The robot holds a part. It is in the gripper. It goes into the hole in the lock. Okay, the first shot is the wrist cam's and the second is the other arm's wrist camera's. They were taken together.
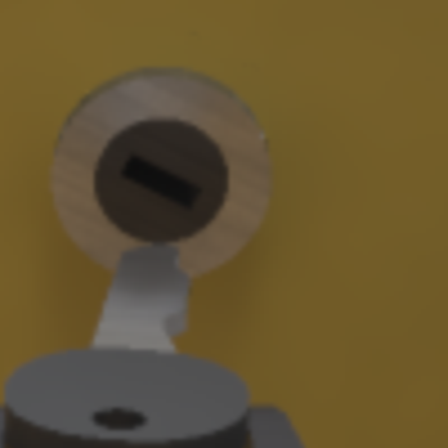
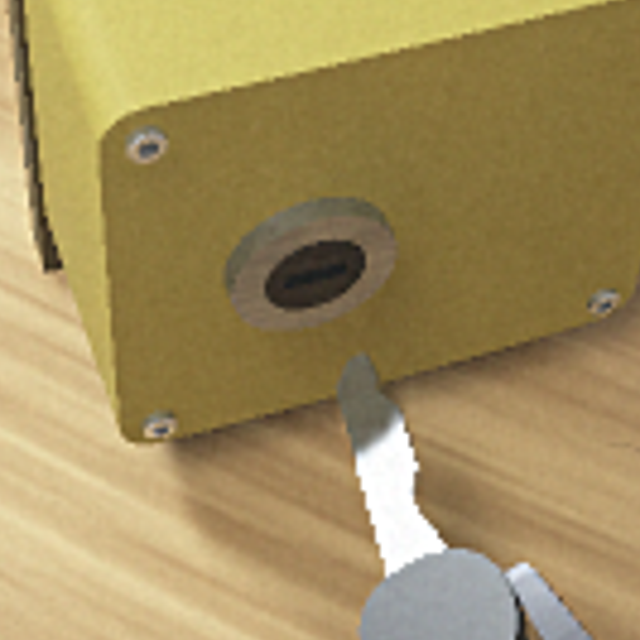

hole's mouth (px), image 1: (161, 181)
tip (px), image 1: (165, 254)
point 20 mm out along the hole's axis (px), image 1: (164, 261)
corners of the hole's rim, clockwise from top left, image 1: (131, 152), (203, 188), (190, 209), (119, 174)
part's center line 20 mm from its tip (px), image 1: (147, 325)
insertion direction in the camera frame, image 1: [0.06, -0.41, 0.91]
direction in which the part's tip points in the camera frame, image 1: [0.15, -0.31, 0.94]
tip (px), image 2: (360, 360)
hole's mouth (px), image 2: (315, 275)
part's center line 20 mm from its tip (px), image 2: (400, 492)
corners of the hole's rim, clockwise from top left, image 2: (285, 276), (346, 260), (345, 273), (284, 289)
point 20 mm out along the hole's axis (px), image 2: (372, 401)
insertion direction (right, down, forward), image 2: [-0.36, -0.64, 0.68]
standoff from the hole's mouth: 12.6 mm
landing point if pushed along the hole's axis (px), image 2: (325, 282)
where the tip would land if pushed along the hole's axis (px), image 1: (163, 205)

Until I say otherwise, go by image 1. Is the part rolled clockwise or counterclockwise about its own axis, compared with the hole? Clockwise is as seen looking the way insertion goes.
counterclockwise

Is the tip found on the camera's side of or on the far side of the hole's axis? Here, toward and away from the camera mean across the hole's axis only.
far side

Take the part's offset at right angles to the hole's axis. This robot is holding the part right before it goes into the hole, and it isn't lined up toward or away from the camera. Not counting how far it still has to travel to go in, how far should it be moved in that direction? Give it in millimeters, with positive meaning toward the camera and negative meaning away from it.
+2.6 mm

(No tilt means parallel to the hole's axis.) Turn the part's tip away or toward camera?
toward

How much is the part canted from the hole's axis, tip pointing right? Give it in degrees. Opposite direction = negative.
5

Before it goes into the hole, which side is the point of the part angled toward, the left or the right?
It's angled toward the right.

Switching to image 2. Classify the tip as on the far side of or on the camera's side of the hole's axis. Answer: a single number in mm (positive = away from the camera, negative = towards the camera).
2.5

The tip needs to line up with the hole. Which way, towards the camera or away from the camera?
towards
